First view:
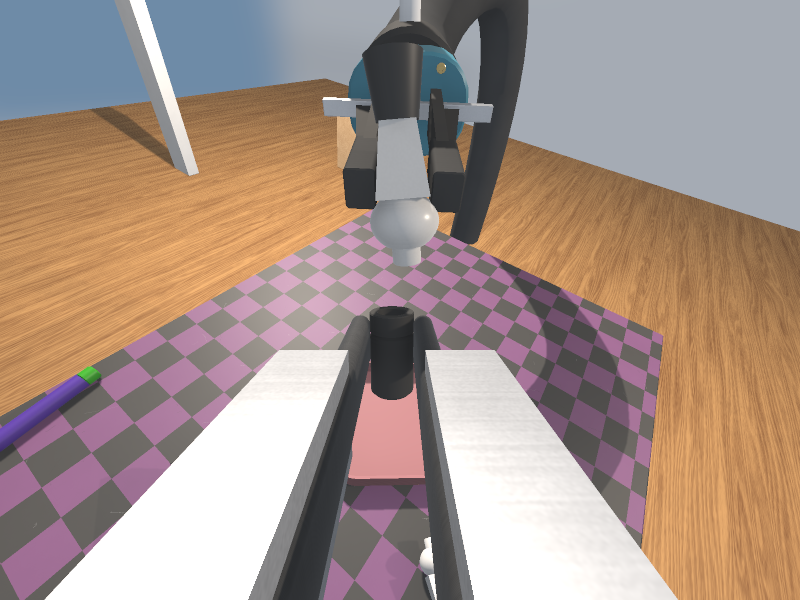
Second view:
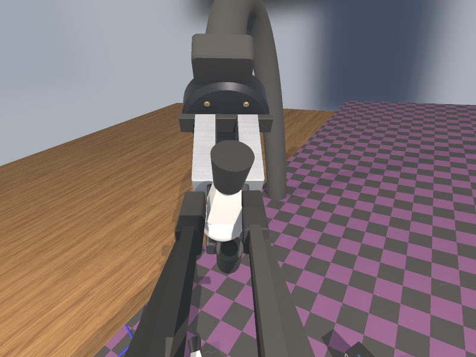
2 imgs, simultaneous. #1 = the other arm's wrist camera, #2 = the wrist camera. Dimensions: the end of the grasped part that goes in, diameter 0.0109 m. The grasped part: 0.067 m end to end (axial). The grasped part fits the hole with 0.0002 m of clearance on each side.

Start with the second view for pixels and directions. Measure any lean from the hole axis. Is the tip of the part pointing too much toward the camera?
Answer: Yes
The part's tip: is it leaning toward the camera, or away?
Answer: toward
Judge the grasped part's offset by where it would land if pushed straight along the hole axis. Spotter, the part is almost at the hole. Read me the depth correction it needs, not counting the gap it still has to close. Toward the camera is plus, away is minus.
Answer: +1.9 mm
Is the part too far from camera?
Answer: Yes
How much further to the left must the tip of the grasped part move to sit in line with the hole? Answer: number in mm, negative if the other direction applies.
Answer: -6.3
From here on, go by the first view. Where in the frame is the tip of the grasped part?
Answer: (407, 262)
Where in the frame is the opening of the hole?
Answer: (391, 311)
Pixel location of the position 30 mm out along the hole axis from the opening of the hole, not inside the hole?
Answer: (391, 236)
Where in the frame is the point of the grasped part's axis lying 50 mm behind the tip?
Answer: (397, 116)
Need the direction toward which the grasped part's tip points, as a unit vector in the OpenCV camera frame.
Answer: [0.08, 0.92, 0.38]
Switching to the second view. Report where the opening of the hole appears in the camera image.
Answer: (229, 247)
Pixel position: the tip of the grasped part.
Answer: (220, 233)
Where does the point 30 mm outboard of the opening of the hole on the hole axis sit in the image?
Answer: (231, 230)
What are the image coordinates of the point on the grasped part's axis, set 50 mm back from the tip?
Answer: (228, 180)
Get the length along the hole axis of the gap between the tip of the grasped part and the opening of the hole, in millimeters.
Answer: 20.3 mm
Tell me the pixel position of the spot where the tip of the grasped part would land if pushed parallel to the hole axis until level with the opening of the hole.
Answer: (220, 244)
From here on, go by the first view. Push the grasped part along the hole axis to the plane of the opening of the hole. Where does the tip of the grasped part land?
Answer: (407, 312)
